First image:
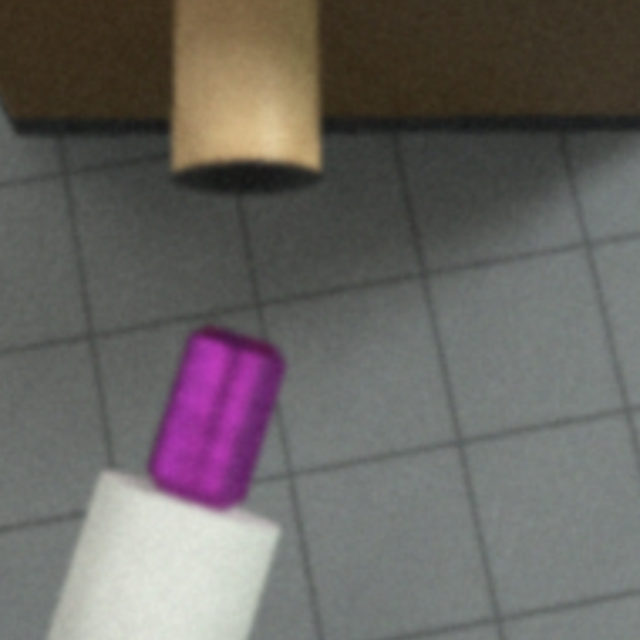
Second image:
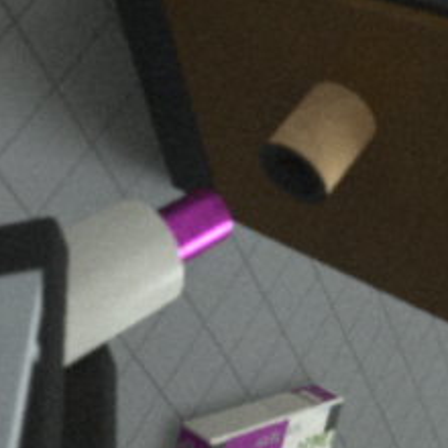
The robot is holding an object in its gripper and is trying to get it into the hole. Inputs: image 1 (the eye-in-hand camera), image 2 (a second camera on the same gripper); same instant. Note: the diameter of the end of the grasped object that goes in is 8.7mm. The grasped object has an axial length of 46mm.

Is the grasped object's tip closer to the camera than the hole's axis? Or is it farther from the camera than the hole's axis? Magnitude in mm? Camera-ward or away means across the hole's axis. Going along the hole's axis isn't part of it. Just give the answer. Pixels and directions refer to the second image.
Farther, 3 mm

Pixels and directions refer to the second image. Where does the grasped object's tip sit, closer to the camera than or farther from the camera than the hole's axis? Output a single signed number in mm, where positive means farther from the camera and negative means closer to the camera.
3

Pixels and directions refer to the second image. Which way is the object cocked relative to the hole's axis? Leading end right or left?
Right

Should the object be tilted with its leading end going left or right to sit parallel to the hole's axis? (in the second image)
Left

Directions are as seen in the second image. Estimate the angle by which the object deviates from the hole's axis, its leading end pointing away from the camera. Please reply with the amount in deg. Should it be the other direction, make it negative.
11

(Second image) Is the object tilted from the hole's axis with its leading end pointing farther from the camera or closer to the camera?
Farther
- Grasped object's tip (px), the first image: (242, 334)
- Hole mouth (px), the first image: (246, 177)
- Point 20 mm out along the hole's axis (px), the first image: (248, 426)
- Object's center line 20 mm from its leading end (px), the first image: (167, 572)
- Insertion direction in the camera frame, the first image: [-0.01, -0.96, 0.28]
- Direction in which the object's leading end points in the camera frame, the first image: [0.30, -0.94, 0.15]
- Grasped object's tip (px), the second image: (216, 210)
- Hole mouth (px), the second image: (292, 173)
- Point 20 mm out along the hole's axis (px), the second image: (216, 267)
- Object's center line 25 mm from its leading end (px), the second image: (87, 283)
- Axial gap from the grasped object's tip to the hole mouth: 12 mm
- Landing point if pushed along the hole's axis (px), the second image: (260, 158)
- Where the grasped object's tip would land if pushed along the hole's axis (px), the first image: (241, 194)

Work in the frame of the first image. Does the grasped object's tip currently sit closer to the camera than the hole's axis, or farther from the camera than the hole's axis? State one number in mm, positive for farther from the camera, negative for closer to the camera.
6

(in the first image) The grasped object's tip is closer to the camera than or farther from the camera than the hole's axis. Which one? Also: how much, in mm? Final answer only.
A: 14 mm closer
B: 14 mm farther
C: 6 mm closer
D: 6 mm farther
D
